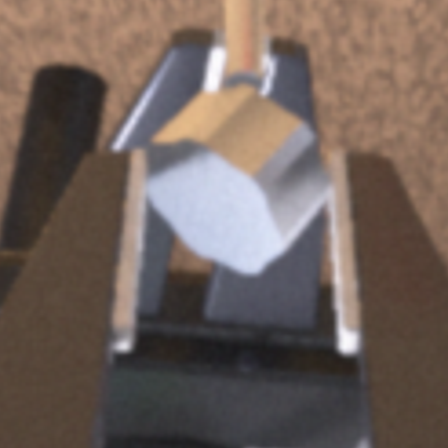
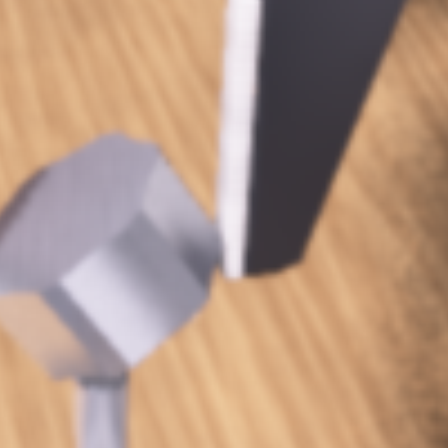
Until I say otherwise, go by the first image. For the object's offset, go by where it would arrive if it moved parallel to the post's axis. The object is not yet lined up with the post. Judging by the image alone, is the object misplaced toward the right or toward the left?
Toward the right
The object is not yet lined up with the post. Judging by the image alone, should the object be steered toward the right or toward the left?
Toward the left
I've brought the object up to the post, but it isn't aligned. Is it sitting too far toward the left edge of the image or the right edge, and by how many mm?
The right edge, 2.7 mm
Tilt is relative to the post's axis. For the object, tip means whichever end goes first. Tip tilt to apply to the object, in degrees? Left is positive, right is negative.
+34.3°
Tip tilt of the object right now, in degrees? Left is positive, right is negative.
-34.3°
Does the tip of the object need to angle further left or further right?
Further left
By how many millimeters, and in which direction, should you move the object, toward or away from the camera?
2.5 mm toward the camera
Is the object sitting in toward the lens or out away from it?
out
